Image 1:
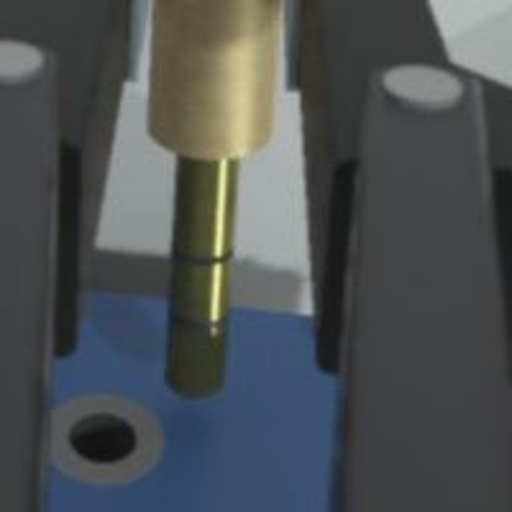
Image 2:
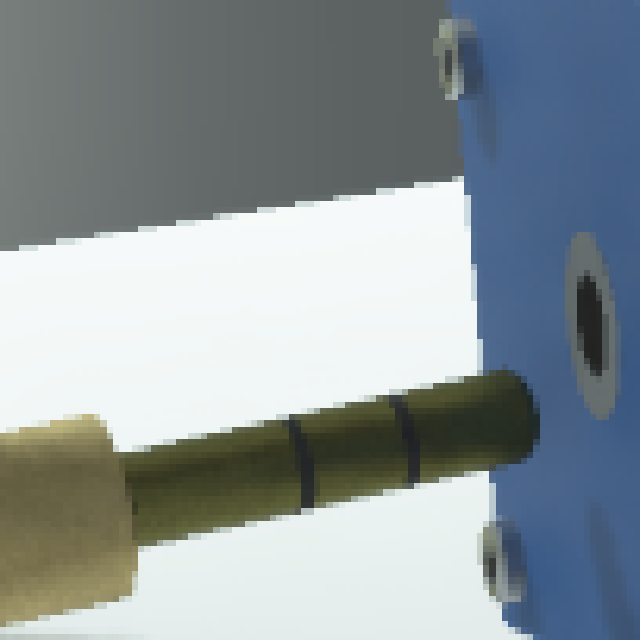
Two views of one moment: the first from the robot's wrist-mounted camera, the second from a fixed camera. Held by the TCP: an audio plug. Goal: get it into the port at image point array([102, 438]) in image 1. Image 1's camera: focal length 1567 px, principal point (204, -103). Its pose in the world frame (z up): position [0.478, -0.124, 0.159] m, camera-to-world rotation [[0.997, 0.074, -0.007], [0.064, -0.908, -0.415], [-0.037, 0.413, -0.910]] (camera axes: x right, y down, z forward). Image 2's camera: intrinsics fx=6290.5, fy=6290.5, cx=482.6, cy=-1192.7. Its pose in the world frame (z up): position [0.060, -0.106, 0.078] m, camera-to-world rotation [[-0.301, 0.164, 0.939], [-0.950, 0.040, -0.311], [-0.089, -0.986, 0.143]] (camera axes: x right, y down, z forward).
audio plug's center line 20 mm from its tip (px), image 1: (204, 218)
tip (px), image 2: (528, 412)

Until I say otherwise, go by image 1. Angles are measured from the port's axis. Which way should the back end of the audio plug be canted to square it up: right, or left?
It should be canted right.

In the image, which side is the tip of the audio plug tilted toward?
Right
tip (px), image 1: (194, 385)
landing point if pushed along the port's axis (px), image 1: (191, 405)
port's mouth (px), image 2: (592, 325)

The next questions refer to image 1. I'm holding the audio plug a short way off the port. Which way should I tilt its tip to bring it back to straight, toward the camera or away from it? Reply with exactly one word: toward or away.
away

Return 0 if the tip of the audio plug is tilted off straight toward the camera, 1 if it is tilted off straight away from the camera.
0
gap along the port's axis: 2.6 mm
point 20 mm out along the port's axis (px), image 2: (303, 359)
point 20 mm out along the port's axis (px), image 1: (119, 279)

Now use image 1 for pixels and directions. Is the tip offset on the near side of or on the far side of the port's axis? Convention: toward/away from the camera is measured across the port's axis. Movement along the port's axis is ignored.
far side

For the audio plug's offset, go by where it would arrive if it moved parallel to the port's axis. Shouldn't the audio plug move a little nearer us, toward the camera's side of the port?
Yes
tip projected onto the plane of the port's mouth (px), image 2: (565, 407)
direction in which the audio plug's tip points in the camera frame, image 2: [0.93, -0.12, 0.34]

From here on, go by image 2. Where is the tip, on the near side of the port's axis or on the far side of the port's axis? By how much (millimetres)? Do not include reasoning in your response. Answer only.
9.3 mm to the far side

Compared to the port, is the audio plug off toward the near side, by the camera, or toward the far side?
Toward the far side, 9.3 mm.
